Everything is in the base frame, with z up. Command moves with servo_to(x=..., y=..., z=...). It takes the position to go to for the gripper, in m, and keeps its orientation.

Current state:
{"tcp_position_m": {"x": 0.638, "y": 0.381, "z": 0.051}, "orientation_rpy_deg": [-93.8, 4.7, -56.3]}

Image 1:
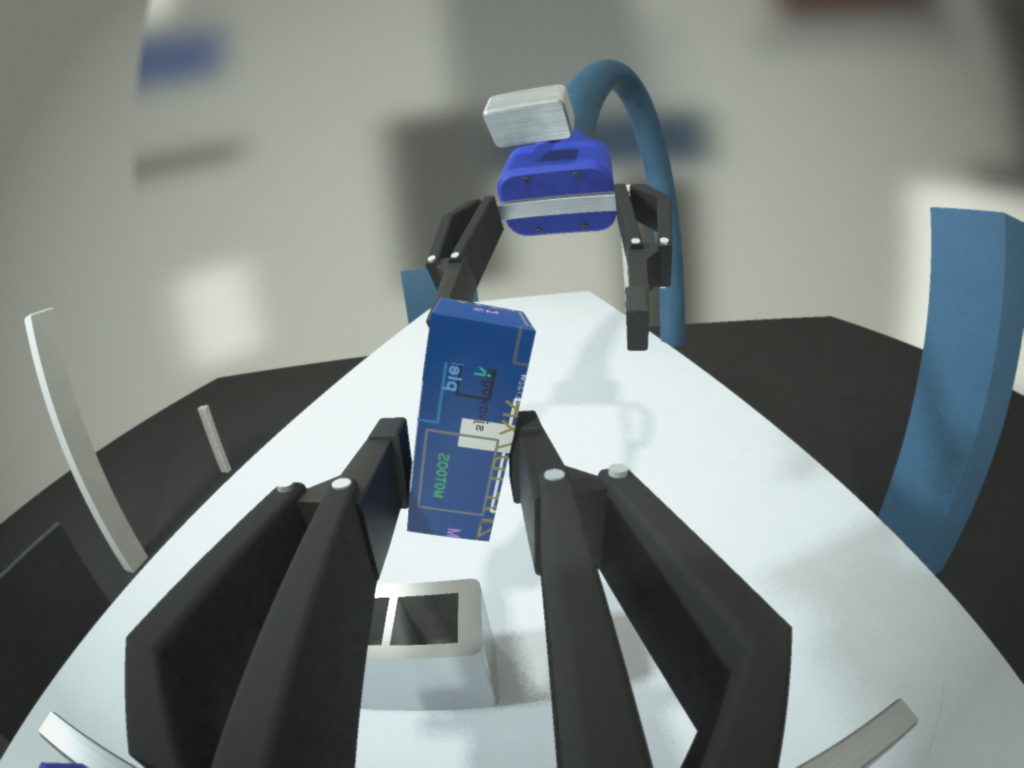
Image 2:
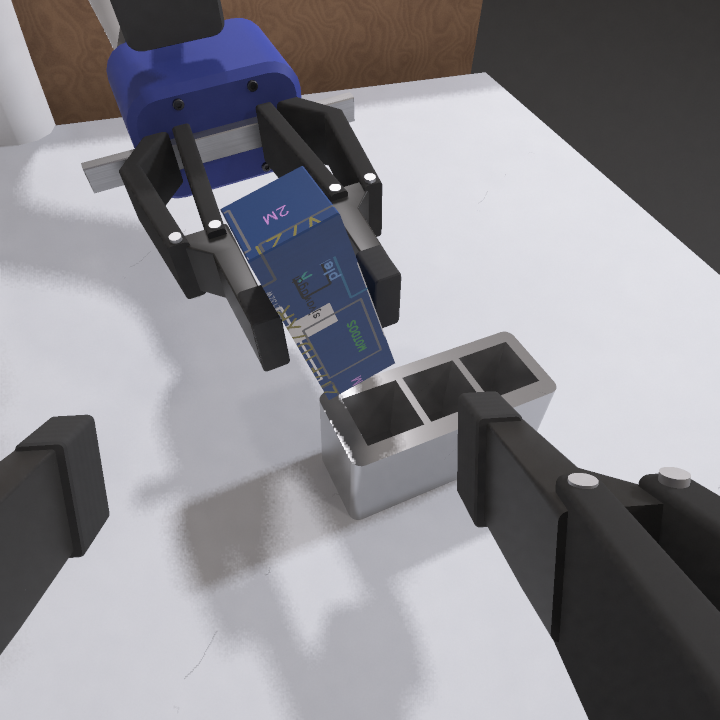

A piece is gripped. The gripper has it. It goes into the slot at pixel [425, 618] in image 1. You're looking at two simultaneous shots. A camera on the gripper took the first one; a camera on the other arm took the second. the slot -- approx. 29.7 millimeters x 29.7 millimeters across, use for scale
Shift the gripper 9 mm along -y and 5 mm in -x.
servo_to(x=0.633, y=0.372, z=0.051)
